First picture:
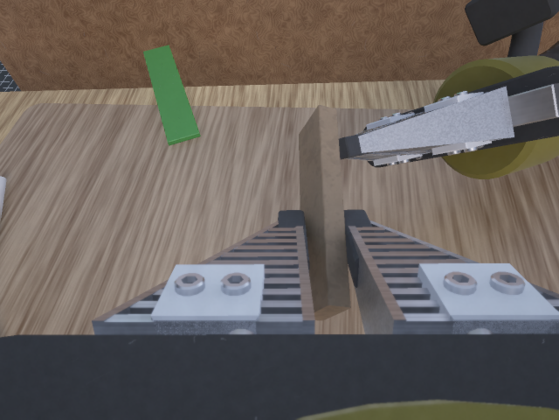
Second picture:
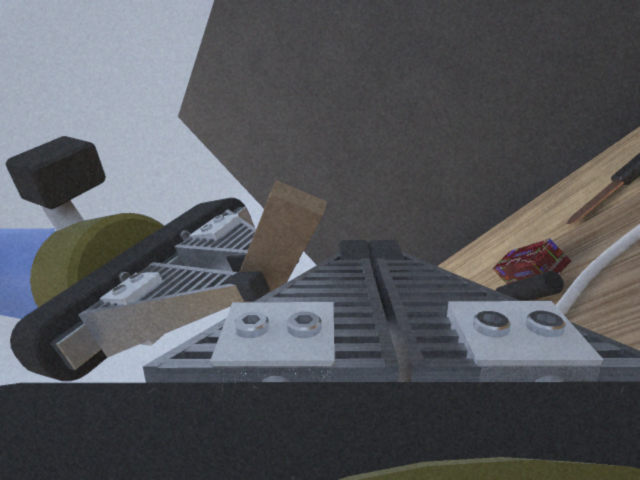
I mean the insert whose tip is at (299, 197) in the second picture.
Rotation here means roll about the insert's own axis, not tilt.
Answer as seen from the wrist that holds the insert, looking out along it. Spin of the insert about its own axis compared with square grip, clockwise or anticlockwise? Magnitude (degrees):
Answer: 21 degrees clockwise
